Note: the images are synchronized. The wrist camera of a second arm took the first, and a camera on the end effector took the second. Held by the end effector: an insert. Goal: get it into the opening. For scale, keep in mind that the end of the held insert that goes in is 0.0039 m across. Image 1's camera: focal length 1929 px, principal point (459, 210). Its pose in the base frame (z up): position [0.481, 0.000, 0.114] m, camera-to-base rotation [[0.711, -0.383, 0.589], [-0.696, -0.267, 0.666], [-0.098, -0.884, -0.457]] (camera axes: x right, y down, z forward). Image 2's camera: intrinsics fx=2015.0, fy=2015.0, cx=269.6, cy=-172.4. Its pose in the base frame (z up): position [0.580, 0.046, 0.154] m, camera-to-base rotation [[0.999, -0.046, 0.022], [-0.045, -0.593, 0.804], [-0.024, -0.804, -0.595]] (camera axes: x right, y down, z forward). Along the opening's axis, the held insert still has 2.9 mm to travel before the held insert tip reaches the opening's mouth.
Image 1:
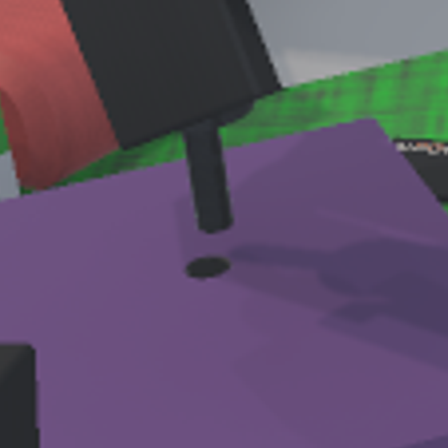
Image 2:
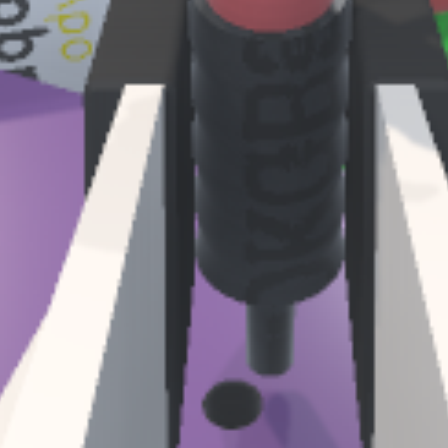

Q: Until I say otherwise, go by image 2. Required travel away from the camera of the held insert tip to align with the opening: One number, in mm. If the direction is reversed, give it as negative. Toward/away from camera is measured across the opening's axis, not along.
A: -2.1
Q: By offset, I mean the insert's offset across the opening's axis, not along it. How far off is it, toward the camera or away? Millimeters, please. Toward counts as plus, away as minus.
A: -2.1 mm
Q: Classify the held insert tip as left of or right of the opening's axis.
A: right
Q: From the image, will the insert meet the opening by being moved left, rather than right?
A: Yes
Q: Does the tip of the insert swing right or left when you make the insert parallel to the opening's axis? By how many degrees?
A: 1.4 degrees right
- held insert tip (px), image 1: (215, 225)
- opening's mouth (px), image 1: (208, 266)
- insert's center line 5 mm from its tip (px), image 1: (208, 182)
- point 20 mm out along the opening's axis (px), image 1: (176, 91)
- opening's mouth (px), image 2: (232, 404)
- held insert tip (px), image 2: (270, 358)
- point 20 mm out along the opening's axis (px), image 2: (223, 236)
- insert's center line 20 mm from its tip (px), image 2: (270, 186)
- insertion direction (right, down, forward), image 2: [0.02, 0.80, 0.59]
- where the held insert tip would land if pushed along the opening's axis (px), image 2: (270, 381)
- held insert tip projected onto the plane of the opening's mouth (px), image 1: (219, 249)
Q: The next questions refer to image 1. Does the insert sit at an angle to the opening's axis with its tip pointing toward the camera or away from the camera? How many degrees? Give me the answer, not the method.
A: 1.0 degrees toward
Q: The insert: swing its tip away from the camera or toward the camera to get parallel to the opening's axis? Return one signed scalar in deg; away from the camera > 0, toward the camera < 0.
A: 1.0
